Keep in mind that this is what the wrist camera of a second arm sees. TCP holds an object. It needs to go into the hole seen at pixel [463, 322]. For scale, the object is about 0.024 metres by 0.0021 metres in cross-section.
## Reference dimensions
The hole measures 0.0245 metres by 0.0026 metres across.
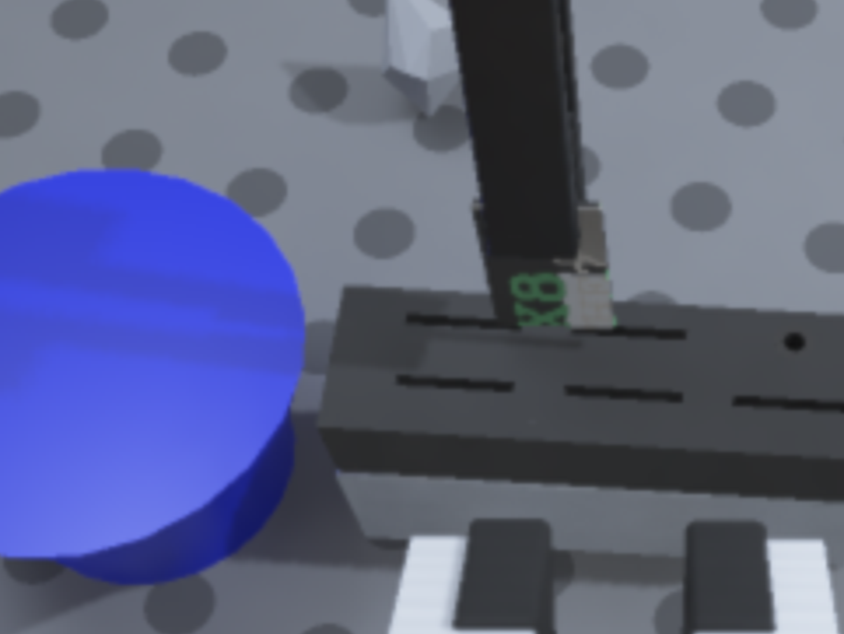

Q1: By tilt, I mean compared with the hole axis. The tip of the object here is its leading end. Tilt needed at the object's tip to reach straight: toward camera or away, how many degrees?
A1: Away, 8°
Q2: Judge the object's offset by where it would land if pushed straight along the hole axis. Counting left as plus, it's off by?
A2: -19 mm
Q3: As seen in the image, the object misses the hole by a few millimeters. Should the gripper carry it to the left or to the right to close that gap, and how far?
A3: To the left, 19 mm
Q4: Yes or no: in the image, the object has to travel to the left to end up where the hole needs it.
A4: Yes
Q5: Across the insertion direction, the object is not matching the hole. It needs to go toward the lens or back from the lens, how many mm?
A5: Back from the lens, 8 mm.
